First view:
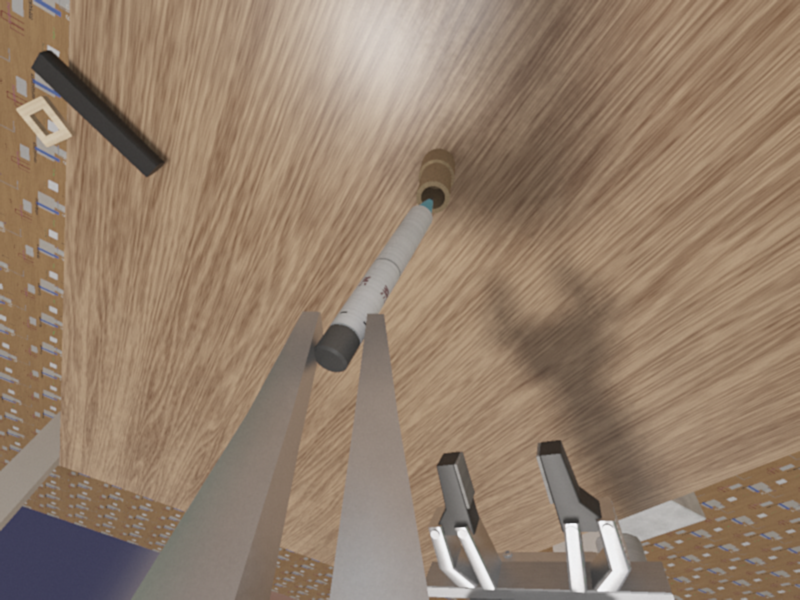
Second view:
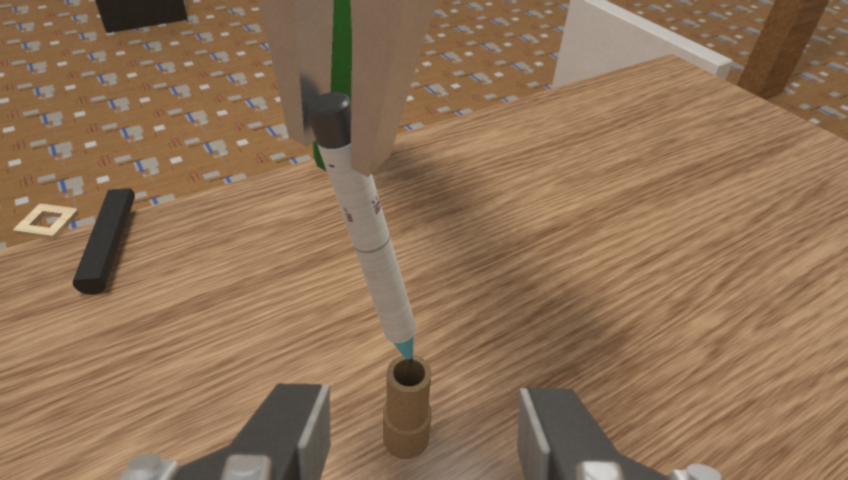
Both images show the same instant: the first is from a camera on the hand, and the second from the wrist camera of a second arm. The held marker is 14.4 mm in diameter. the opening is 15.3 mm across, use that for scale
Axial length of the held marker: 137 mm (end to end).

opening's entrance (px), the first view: (432, 197)
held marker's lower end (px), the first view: (432, 197)
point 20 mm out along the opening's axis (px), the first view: (430, 211)
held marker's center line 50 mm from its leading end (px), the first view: (405, 240)
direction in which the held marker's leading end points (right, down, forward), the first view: [0.34, -0.63, 0.70]
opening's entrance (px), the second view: (409, 372)
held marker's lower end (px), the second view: (411, 363)
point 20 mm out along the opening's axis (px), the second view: (410, 346)
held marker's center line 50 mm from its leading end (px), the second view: (387, 290)
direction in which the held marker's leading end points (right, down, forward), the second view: [0.18, 0.74, 0.64]
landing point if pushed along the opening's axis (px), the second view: (410, 369)
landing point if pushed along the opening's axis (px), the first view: (433, 194)
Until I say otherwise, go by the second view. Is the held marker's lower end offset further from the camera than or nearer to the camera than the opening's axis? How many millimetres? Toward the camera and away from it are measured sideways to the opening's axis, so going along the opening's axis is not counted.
further, 1.7 mm
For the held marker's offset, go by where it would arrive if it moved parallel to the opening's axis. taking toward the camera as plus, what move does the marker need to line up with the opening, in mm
+1.7 mm
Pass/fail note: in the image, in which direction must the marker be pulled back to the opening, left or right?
Left
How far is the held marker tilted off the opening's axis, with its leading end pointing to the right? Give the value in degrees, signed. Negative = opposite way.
13
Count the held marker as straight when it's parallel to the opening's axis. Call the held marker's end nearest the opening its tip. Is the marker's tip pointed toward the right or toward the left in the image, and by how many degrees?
Toward the right, 13°
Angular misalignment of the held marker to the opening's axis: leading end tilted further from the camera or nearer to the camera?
nearer
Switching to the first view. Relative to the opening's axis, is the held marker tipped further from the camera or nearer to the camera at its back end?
further
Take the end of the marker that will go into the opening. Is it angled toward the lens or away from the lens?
Toward the lens
